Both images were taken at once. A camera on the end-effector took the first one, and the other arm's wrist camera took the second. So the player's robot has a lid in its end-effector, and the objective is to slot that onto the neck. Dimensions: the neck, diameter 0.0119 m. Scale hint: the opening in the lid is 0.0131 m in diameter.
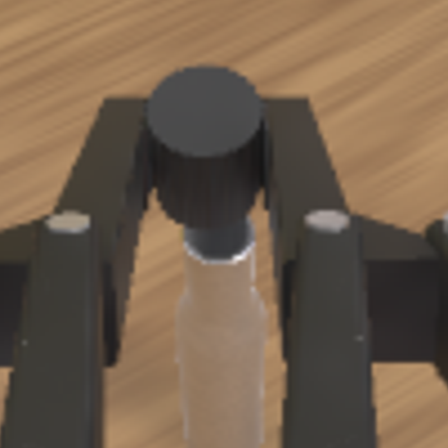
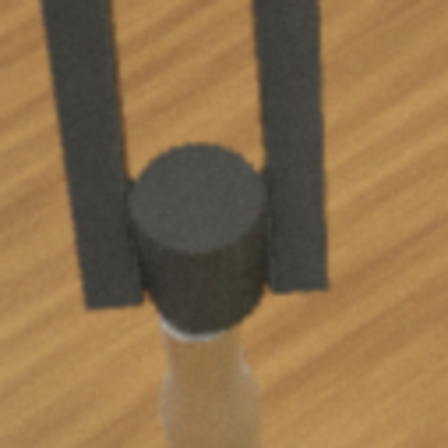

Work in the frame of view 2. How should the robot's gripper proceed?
Move the lid 2 mm to the left and 2 mm away from the viewer. Then guide it straight on.
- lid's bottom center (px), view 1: (207, 186)
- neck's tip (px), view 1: (218, 232)
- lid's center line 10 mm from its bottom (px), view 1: (206, 148)
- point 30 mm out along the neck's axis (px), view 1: (216, 120)
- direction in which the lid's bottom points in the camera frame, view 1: [-0.02, 0.56, 0.83]
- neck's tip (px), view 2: (198, 304)
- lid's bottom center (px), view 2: (206, 280)
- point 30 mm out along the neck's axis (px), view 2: (183, 180)
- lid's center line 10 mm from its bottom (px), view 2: (202, 239)
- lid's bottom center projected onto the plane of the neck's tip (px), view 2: (210, 317)
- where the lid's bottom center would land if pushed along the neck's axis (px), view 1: (208, 220)
